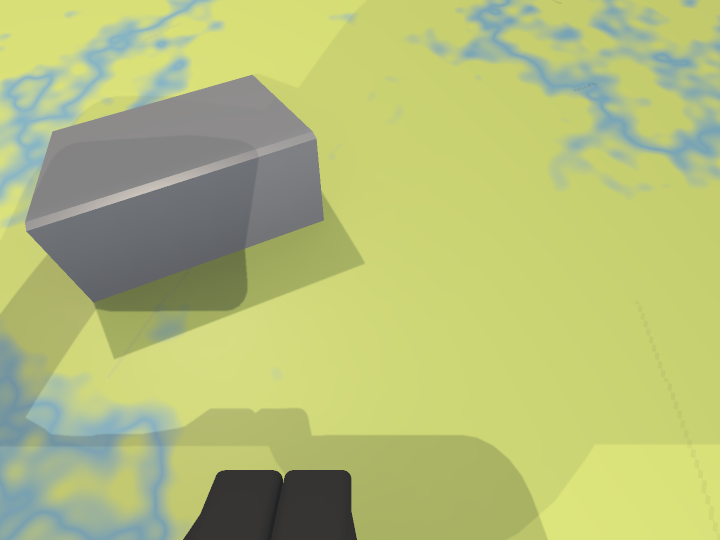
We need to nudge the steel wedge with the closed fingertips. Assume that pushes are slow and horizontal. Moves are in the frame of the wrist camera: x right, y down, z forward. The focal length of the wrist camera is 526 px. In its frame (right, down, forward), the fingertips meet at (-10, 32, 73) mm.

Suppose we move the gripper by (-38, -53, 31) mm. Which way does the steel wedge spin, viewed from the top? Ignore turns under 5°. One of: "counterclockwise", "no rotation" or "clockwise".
clockwise
